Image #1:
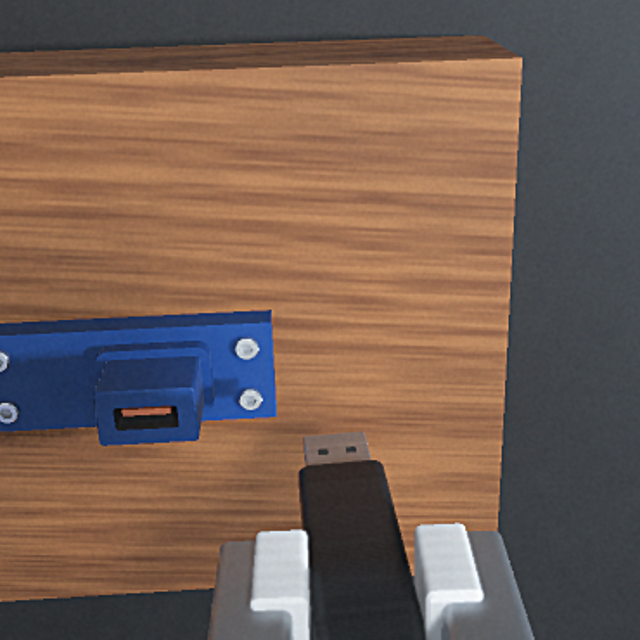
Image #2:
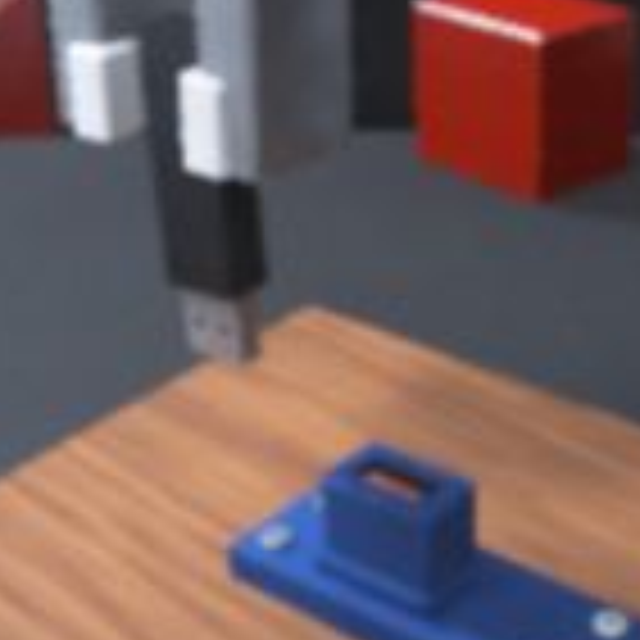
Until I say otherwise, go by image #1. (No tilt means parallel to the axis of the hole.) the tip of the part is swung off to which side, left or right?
left

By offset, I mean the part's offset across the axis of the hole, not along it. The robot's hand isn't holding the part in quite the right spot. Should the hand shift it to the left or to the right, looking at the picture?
It should shift it to the left.

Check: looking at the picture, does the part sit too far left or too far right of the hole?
Too far right

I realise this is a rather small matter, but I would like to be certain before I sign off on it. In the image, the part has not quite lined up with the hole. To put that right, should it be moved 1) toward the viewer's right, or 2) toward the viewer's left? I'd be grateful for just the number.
2
